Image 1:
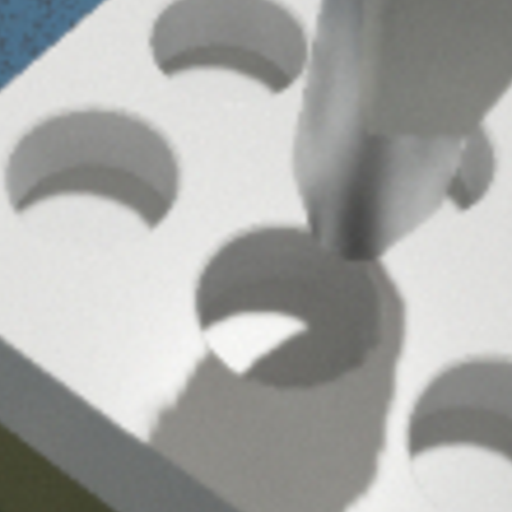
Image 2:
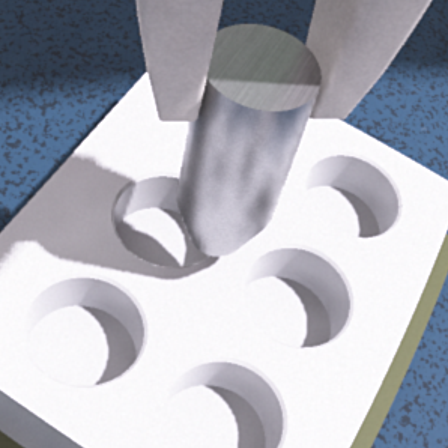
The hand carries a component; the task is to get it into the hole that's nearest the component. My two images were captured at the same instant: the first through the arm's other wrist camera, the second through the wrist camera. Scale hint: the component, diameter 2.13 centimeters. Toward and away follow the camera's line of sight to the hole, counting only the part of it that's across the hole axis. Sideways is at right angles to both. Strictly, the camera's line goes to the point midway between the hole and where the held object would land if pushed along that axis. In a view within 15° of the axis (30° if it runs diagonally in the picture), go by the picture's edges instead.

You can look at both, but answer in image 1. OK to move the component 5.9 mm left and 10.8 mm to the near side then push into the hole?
Yes. It's already straight, so go ahead.
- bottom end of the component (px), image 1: [354, 221]
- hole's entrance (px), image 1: [289, 301]
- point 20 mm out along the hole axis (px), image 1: [309, 215]
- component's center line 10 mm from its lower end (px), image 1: [366, 179]
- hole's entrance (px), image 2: [169, 218]
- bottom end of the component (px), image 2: [216, 231]
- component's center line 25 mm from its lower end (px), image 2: [236, 161]
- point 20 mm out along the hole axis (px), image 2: [182, 165]
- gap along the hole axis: 7.1 mm
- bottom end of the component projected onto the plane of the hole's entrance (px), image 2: [210, 248]
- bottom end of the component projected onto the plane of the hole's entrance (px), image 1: [345, 250]
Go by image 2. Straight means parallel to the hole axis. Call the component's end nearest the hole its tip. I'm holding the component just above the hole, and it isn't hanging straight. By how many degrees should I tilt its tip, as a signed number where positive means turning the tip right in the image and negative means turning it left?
-1.9°
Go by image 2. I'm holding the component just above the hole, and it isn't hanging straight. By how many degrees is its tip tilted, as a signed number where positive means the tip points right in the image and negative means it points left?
1.9°
